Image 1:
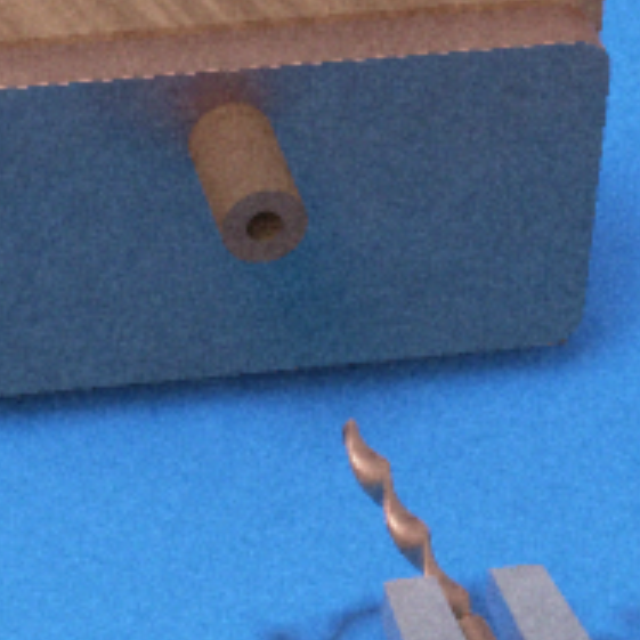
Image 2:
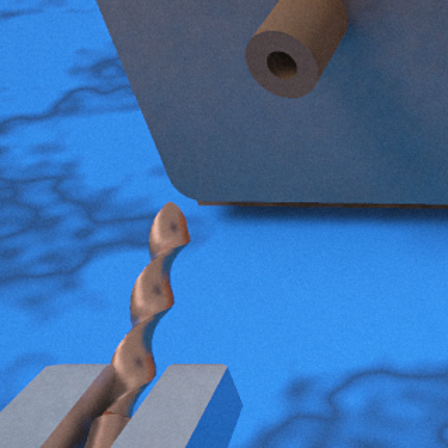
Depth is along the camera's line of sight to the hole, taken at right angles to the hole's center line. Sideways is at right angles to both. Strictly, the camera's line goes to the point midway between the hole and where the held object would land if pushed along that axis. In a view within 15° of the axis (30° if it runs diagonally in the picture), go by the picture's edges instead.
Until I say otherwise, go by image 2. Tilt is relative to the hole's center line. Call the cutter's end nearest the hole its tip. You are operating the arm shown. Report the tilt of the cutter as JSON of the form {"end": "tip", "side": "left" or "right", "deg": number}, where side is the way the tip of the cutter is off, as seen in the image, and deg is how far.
{"end": "tip", "side": "left", "deg": 10}
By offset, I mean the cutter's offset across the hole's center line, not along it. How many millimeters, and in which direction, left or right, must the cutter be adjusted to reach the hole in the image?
1 mm, right
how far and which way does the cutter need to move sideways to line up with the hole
1 mm right
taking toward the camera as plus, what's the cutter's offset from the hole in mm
+1 mm
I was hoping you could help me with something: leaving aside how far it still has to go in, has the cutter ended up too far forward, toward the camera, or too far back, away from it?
forward
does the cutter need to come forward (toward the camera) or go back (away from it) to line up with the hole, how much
back, 1 mm
